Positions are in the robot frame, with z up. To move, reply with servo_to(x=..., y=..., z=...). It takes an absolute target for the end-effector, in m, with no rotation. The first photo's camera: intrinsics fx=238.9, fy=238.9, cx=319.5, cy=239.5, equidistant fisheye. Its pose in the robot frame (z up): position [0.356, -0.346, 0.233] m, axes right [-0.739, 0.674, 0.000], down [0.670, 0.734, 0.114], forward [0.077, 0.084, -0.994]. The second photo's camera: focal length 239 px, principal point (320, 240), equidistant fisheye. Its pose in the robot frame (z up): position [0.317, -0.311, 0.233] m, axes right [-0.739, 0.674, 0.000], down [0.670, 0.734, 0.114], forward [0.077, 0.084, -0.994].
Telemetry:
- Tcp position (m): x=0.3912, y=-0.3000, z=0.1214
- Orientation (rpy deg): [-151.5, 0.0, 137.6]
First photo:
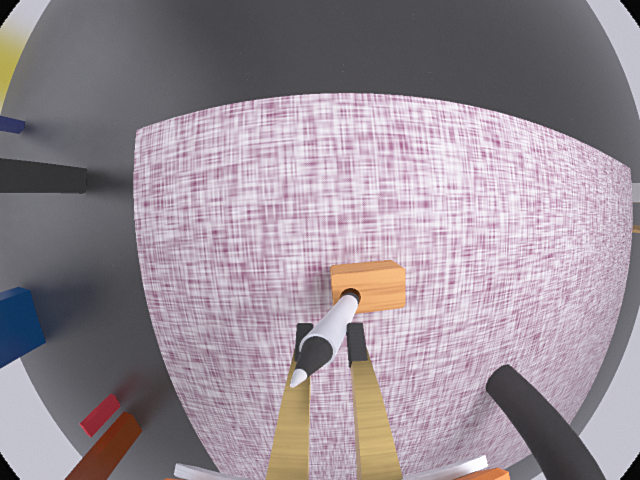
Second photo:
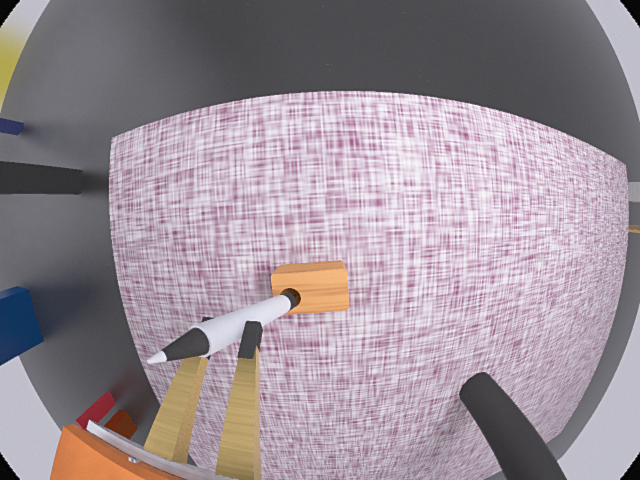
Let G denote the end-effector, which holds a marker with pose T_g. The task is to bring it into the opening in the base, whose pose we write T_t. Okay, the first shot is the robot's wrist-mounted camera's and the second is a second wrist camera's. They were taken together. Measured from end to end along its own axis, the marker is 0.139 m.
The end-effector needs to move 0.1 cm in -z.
servo_to(x=0.3912, y=-0.3000, z=0.1204)
